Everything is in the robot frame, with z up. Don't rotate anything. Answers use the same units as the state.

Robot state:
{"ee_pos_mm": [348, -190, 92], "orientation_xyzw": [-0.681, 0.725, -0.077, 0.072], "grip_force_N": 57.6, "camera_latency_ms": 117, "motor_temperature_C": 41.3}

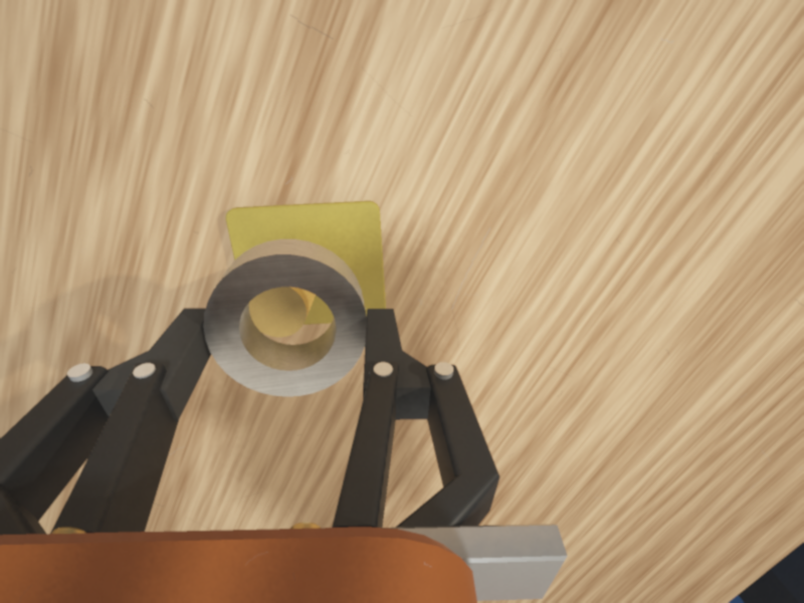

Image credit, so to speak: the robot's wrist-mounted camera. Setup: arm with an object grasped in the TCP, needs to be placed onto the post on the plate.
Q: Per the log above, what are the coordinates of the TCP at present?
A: [348, -190, 92]

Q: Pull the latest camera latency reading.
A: 117 ms

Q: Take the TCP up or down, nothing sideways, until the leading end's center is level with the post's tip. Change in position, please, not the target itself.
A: [0, 0, -13]
